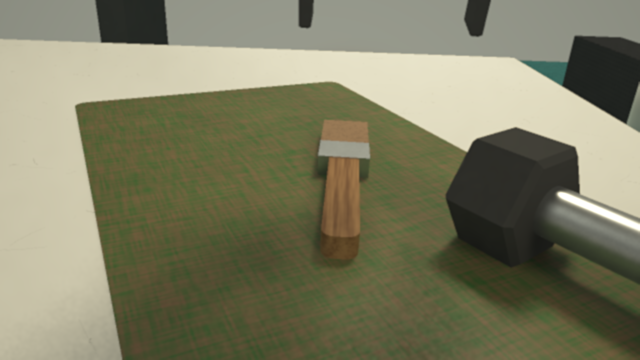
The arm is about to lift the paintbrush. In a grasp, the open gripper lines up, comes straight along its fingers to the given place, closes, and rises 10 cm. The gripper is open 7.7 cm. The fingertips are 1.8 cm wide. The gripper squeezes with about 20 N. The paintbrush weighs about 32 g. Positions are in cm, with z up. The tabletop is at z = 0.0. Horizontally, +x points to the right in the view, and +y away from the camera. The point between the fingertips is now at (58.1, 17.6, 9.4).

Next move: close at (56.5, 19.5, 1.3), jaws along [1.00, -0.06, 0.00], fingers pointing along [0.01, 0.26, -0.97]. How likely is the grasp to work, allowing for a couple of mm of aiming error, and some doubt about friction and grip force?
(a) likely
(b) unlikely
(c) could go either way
b
